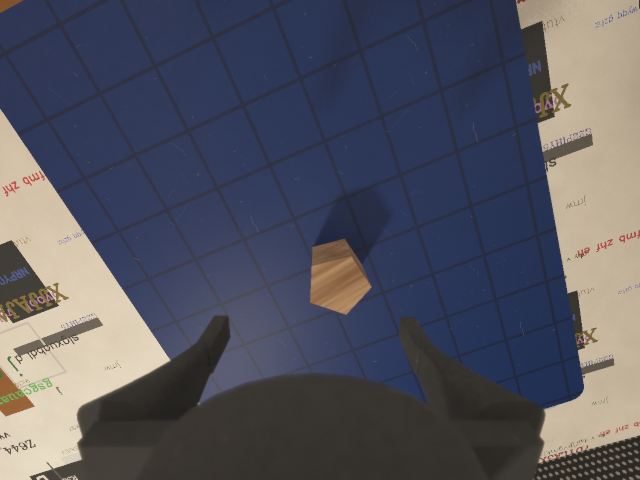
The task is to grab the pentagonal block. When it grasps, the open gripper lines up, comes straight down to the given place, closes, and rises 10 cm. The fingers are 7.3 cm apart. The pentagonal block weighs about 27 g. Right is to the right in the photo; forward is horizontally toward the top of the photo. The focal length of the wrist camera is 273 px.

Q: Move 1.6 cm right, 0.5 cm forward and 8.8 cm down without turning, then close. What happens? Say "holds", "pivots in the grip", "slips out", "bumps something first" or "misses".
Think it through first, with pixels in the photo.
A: Open fingertips: (287, 250) and (386, 251)
Their height above the table: 1.1 cm
Way in: clear.
The fingers overlap it by 2.9 cm from their tips.
Width at the pads: 3.1 cm
Once gripped, the pads press on it about 20° from head-on.
Weight: about 27 g
Center of mass: (336, 273), 1.5 cm horizontally from the middle of where it's gripped
The pads can hold that.
Answer: holds

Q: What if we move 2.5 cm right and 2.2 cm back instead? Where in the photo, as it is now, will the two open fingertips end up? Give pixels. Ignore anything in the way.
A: (290, 369) and (450, 370)

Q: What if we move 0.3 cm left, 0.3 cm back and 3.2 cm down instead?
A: (242, 298) and (376, 299)

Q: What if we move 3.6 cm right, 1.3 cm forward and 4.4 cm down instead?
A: (314, 262) and (440, 263)
